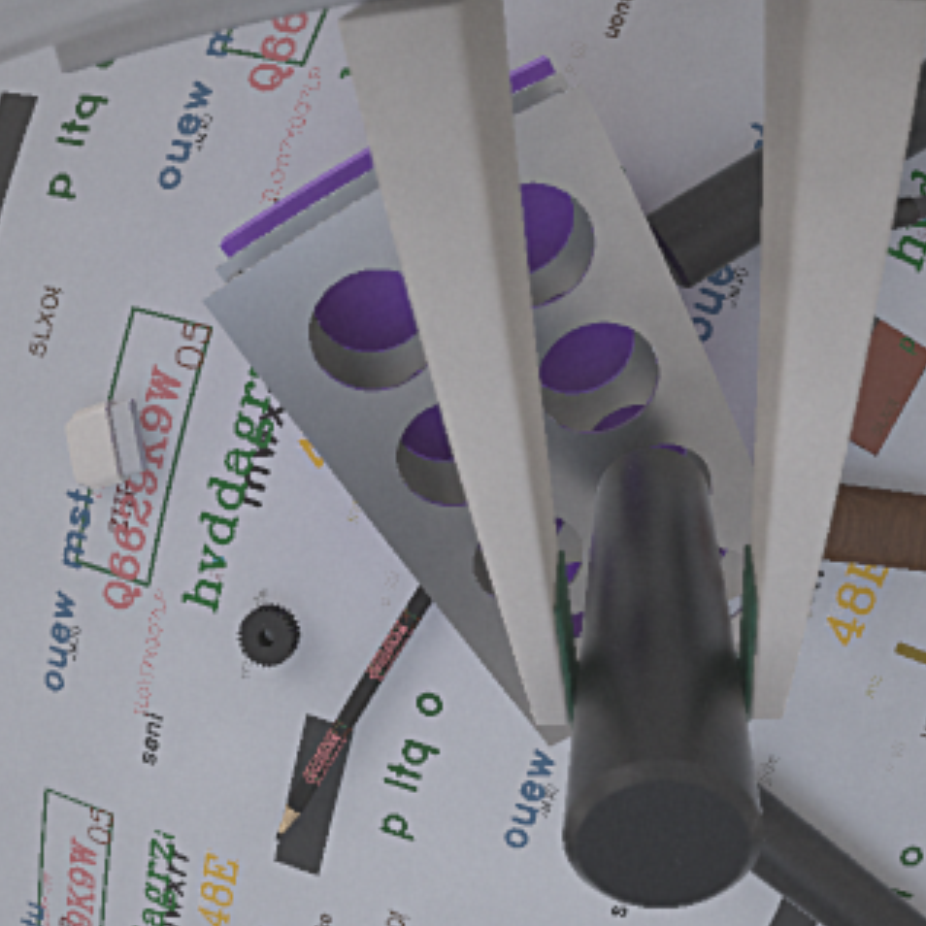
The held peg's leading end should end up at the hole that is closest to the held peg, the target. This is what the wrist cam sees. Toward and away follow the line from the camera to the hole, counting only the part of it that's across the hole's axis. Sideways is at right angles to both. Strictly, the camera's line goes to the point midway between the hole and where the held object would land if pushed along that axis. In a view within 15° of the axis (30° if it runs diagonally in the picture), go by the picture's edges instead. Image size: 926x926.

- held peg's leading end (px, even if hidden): (652, 497)
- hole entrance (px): (658, 494)
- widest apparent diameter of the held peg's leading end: 97 px
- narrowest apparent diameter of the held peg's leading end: 89 px
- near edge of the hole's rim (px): (636, 451)
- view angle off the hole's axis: 35.7 deg
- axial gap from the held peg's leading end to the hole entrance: 11.3 mm
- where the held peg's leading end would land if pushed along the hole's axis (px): (641, 475)
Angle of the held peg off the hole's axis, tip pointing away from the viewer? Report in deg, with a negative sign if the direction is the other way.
+15.6
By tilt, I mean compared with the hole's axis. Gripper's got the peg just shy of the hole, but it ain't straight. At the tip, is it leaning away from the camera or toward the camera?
Away
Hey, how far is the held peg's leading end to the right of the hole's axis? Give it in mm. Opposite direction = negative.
-1.7
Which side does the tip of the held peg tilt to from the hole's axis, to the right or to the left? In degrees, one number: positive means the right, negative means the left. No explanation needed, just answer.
+9.1
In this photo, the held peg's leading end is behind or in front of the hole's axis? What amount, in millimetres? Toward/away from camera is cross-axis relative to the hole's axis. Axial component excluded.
in front, 7.9 mm
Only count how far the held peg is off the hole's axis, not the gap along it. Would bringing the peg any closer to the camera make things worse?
Yes
